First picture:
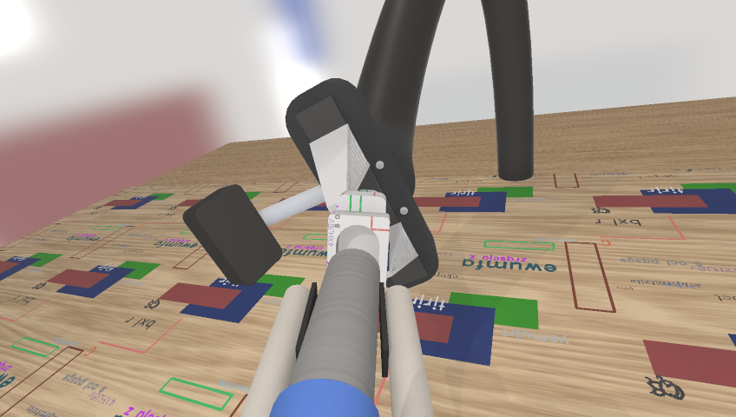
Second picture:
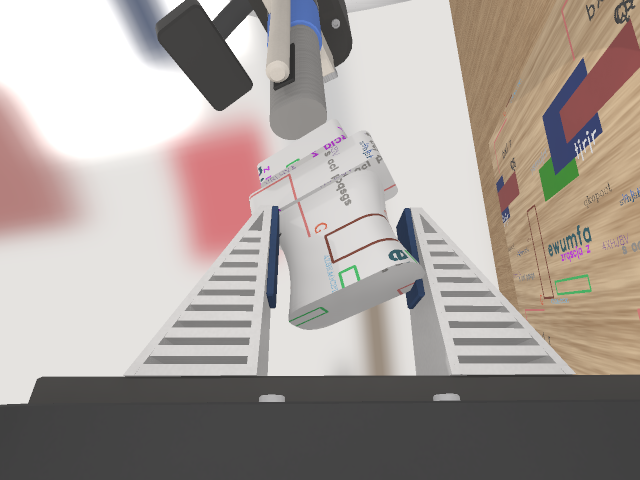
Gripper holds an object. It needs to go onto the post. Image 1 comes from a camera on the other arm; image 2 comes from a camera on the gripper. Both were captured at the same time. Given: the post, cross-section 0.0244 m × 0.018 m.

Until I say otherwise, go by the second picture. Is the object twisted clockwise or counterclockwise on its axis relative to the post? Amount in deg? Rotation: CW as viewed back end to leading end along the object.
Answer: counterclockwise, 2°
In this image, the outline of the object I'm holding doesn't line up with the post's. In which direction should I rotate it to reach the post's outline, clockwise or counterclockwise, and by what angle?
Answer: Clockwise, 2°.
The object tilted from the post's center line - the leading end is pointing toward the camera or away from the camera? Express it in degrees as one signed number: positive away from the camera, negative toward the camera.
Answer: 5
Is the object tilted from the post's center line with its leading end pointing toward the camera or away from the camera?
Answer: away
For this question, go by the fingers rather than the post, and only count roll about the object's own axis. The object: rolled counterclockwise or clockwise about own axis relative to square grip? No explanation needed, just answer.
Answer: counterclockwise
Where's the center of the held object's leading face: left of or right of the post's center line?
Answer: right
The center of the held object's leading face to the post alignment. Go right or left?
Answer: left
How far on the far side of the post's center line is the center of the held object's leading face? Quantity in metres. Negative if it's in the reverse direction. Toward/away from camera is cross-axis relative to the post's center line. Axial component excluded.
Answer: -0.0033
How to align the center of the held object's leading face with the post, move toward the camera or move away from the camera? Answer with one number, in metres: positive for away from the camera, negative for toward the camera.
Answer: 0.0033
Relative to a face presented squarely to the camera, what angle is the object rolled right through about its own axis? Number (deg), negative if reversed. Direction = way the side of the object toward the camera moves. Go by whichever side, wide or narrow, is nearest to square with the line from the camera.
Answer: -15
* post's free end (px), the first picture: (353, 280)
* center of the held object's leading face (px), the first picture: (357, 253)
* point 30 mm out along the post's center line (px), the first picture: (360, 240)
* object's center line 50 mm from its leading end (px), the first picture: (365, 225)
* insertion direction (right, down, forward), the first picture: [-0.06, 0.37, -0.93]
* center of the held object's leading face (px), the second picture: (311, 164)
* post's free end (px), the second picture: (298, 120)
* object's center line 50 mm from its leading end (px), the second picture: (350, 282)
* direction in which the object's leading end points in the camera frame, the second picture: [-0.23, -0.78, 0.58]
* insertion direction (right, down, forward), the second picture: [-0.06, -0.85, 0.52]
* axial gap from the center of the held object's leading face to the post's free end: 0.0280 m
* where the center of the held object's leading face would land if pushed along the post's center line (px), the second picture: (307, 113)
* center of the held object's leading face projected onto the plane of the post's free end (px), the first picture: (350, 292)
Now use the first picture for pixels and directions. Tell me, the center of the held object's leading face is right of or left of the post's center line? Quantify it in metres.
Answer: left, 0.0004 m
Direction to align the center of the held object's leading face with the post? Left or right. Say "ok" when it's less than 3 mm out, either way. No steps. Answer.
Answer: ok
